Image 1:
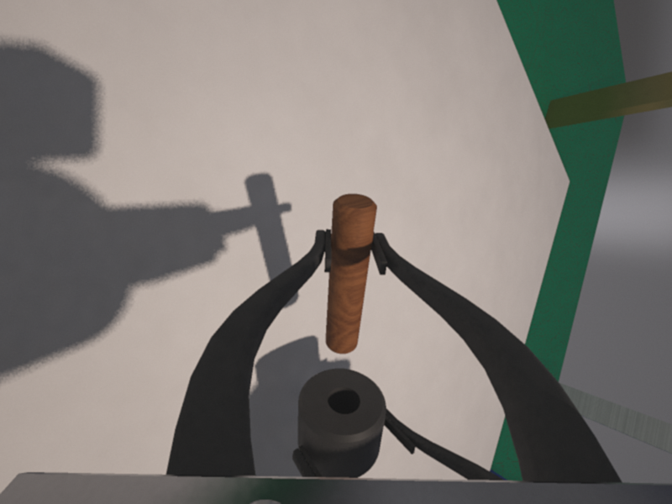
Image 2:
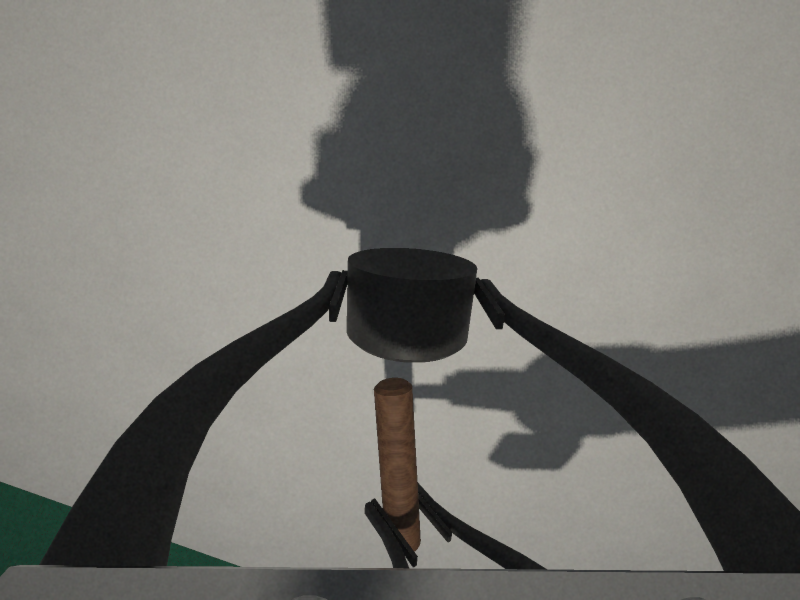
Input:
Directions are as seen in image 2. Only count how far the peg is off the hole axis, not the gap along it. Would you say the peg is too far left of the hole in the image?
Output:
Yes
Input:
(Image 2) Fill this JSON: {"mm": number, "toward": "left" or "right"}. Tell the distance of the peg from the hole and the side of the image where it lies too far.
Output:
{"mm": 5.0, "toward": "left"}
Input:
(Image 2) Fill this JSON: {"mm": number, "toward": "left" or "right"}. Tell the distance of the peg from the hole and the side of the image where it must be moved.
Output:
{"mm": 5.0, "toward": "right"}
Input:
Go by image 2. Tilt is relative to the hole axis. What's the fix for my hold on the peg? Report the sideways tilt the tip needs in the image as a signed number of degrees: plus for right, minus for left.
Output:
7°
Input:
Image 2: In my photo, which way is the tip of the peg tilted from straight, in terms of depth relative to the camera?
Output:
Away from the camera
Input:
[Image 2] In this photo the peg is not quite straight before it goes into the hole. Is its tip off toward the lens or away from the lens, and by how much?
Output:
Away from the lens, 9°
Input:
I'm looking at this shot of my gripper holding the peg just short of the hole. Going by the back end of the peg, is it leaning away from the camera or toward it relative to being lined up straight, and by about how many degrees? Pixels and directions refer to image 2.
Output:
Toward the camera, 9°
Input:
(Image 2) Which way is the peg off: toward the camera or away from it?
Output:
Away from the camera, 11.5 mm.
